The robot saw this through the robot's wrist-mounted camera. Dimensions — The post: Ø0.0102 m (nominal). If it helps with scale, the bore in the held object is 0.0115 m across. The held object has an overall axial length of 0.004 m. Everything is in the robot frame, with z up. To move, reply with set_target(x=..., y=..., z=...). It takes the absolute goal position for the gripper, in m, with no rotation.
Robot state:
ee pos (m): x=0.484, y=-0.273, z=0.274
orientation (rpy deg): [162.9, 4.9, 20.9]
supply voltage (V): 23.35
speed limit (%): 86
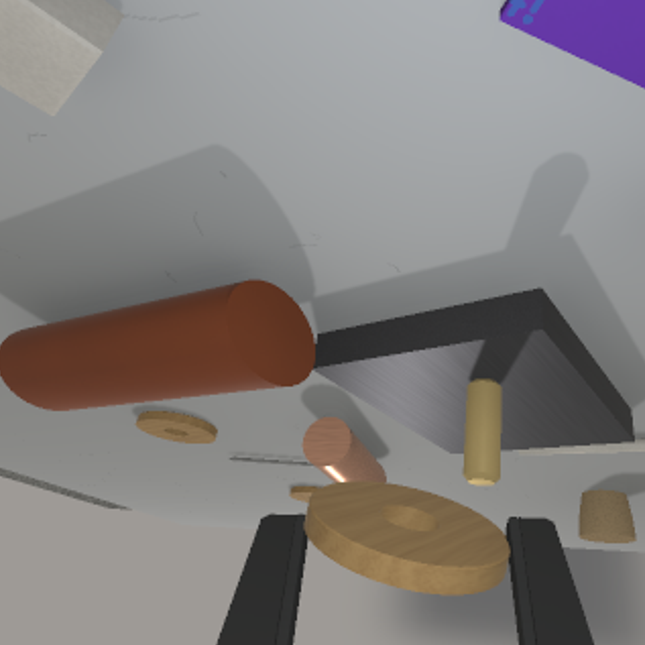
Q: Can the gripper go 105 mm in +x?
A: set_target(x=0.589, y=-0.273, z=0.274)
